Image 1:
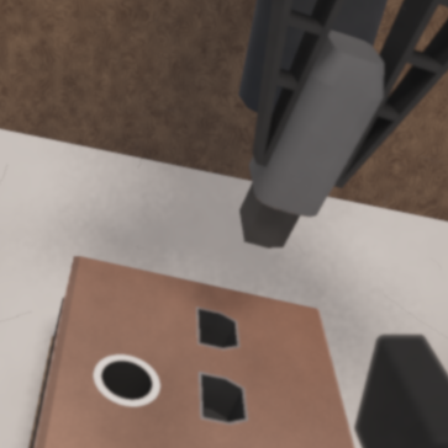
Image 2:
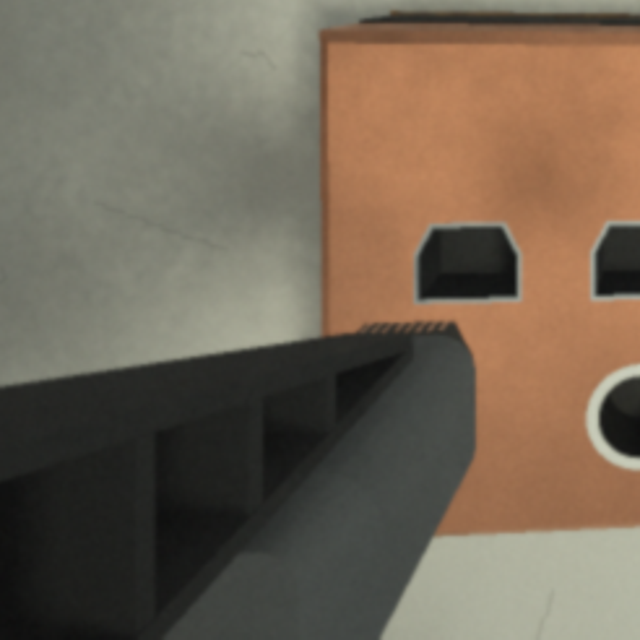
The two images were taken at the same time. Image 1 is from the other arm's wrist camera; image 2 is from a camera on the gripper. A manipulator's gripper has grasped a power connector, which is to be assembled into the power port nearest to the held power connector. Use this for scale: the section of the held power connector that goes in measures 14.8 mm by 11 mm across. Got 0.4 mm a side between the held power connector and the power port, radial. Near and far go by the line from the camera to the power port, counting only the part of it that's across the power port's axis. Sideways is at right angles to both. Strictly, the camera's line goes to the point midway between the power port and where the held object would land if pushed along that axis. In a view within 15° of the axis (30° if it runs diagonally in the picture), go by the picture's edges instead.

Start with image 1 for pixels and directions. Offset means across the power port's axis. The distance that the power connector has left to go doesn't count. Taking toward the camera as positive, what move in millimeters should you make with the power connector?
-2.7 mm

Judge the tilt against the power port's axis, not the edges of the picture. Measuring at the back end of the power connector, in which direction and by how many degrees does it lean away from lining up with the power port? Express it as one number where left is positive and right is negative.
-3°

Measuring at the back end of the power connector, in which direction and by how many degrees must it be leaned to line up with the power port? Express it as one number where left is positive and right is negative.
+3°

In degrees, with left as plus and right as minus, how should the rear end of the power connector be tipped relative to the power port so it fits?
+3°
